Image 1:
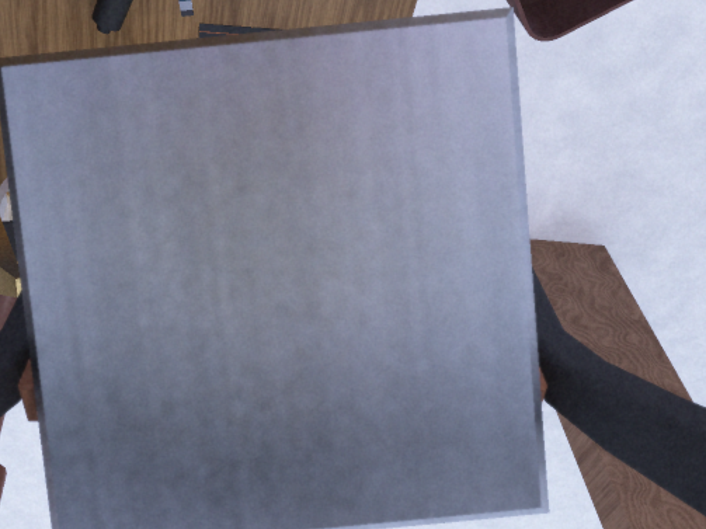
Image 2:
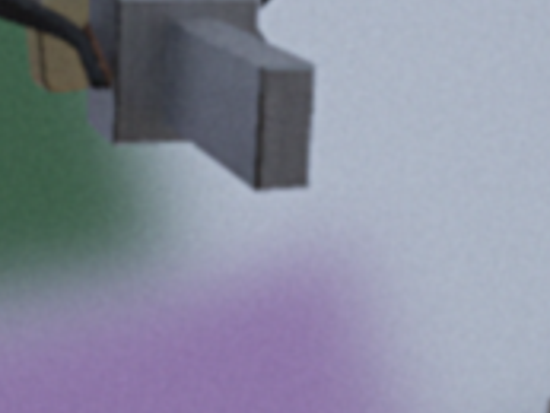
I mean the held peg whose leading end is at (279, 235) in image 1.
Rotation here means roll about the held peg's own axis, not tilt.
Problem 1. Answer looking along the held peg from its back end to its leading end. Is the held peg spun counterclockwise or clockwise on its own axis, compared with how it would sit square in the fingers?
counterclockwise
